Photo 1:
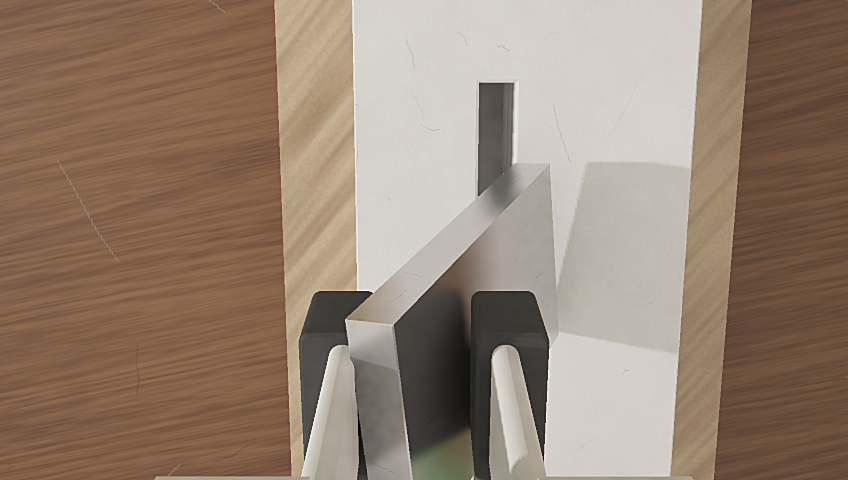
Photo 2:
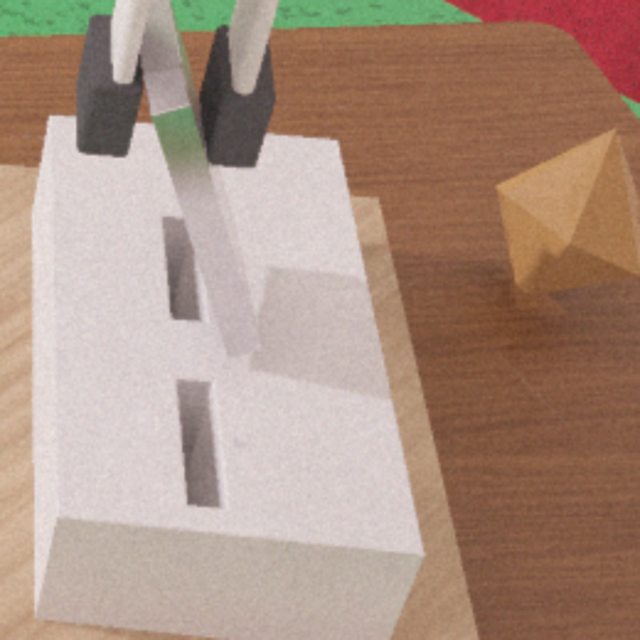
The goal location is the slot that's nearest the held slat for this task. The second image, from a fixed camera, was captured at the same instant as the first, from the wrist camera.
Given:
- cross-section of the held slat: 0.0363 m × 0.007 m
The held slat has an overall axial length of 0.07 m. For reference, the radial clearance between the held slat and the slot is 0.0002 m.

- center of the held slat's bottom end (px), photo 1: (537,250)
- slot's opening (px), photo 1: (496,174)
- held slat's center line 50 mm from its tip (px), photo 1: (442,372)
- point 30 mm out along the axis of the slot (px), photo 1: (509,202)
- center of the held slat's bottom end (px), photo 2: (232,290)
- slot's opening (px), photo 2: (183,265)
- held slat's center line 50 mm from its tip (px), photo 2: (181,121)
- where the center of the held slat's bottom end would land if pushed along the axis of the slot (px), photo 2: (226,311)
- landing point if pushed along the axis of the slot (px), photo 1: (534,244)

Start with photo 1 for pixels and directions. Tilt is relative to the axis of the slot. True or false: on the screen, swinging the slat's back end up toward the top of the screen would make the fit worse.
False

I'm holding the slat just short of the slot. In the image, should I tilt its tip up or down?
Down

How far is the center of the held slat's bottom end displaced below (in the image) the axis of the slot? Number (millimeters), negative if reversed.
14.4

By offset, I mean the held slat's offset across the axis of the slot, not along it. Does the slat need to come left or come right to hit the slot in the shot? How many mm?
Left, 8.1 mm

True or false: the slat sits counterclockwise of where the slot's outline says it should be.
True.

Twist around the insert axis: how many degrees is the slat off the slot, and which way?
4.1°, counterclockwise

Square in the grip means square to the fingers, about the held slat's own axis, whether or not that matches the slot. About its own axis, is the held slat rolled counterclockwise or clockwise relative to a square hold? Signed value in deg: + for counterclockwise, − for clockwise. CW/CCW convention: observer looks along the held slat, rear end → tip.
6.2
